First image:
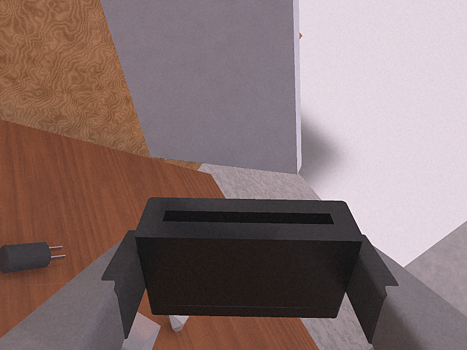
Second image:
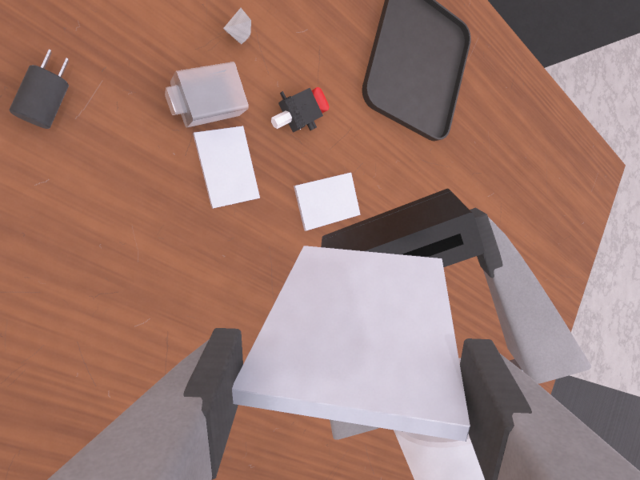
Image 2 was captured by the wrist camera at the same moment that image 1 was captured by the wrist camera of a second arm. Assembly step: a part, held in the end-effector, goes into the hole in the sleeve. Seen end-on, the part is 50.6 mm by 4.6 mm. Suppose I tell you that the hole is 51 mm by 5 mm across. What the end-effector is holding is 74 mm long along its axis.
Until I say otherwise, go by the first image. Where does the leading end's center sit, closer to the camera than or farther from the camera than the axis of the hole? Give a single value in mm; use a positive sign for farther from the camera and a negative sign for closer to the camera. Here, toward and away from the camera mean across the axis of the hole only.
11.4

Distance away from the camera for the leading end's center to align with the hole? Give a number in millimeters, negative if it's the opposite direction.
-11.4

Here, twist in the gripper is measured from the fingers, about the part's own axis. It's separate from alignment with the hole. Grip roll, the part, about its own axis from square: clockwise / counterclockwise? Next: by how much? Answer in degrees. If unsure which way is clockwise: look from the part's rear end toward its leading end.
0°

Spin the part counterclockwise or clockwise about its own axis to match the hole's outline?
Counterclockwise

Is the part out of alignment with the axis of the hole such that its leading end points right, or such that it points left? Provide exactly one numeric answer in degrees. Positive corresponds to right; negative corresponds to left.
9

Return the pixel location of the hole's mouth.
(248, 217)

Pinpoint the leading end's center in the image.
(219, 161)

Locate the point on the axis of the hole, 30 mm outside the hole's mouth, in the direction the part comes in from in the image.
(253, 125)

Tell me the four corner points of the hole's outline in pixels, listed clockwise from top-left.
(165, 210), (329, 213), (334, 224), (162, 221)

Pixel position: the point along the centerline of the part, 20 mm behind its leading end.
(207, 99)

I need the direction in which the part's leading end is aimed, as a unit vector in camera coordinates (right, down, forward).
[0.14, 0.83, 0.54]

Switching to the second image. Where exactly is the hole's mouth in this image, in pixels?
(399, 260)

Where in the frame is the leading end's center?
(370, 257)

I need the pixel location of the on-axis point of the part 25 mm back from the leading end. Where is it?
(364, 292)

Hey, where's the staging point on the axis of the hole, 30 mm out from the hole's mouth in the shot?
(411, 297)

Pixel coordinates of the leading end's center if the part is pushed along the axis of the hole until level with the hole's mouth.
(368, 244)

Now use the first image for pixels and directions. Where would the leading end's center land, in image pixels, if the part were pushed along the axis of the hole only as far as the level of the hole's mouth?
(219, 194)
